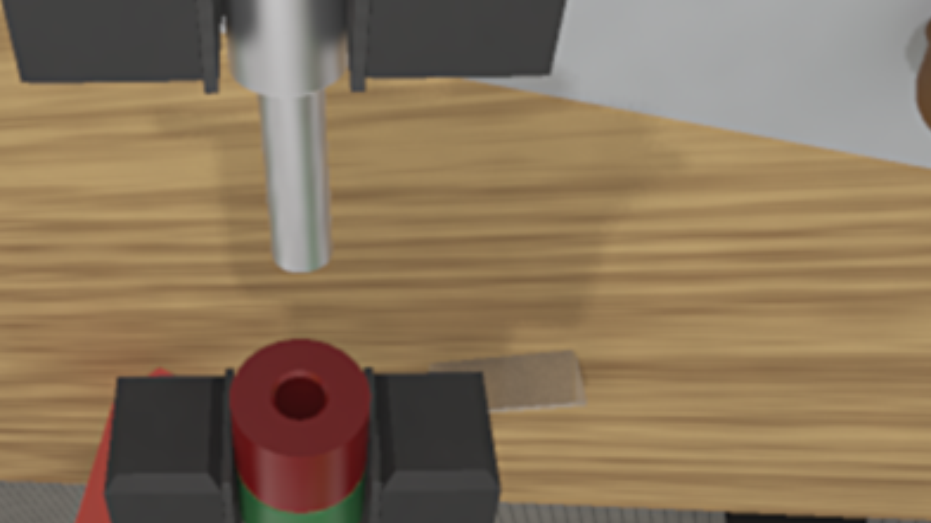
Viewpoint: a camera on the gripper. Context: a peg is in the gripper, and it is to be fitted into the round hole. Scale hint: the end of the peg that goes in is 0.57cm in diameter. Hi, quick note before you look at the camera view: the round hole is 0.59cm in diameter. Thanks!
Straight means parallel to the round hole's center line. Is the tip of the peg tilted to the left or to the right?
The tip is tilted to the right.
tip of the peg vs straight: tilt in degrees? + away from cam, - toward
-5.2°
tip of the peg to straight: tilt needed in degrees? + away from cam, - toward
+5.2°
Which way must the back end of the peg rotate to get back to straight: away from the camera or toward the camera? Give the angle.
Toward the camera, 5.2°
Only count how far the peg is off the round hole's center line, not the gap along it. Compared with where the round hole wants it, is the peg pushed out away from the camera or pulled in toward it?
Pulled in
